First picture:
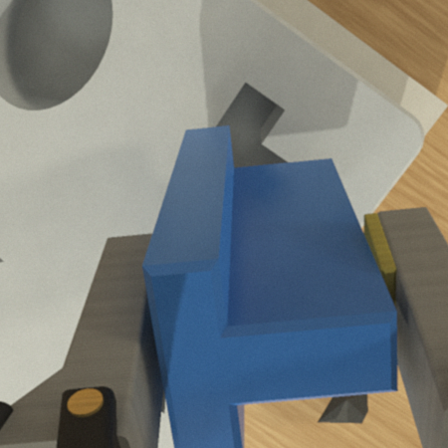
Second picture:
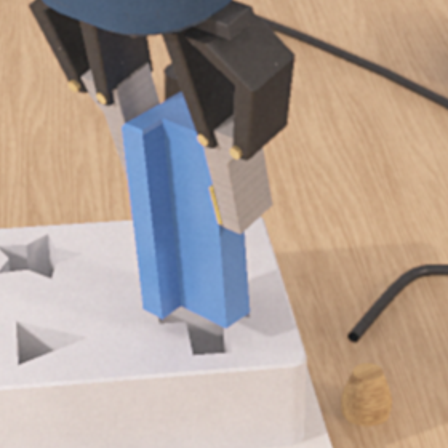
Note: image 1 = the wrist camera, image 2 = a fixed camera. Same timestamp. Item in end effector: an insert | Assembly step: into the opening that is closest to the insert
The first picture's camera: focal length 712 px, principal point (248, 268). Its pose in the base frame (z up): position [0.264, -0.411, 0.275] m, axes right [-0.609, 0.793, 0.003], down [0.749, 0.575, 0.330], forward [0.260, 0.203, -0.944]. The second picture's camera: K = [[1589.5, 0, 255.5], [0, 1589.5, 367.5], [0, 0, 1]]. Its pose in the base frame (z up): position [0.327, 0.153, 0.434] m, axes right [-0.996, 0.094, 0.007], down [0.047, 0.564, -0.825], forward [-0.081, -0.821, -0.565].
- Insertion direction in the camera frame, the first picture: [0.00, -0.33, 0.94]
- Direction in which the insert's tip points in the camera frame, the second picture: [0.05, 0.79, 0.61]
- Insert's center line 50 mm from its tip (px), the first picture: (270, 269)
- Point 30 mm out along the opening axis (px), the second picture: (205, 264)

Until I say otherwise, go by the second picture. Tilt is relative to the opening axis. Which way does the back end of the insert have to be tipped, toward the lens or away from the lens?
Away from the lens

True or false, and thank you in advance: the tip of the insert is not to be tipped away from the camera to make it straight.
True
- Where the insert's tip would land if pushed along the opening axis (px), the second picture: (206, 328)

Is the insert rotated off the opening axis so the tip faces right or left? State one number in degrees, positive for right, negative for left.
3

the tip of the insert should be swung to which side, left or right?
left
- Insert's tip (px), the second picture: (205, 306)

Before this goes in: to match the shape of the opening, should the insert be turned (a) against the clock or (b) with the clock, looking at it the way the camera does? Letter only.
b

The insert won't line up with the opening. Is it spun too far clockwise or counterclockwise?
It's spun 40° too far counterclockwise.
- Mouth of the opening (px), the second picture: (206, 328)
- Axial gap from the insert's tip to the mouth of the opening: 10.3 mm
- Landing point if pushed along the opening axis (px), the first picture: (262, 181)
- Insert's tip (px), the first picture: (263, 189)
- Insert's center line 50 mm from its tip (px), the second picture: (196, 199)
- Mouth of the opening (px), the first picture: (263, 180)
